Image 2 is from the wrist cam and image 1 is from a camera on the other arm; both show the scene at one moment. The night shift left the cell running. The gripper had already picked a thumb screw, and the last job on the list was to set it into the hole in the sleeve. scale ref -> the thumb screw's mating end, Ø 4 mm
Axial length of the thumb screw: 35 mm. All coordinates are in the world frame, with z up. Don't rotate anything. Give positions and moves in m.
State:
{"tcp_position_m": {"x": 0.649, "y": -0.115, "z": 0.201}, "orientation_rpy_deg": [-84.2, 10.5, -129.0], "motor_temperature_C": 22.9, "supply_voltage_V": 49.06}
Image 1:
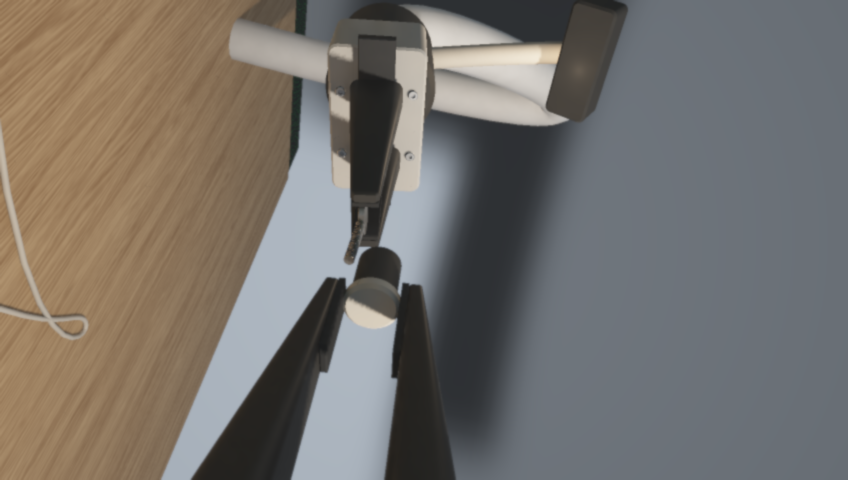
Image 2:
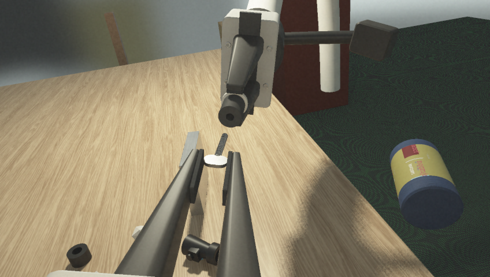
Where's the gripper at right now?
{"x": 0.649, "y": -0.115, "z": 0.201}
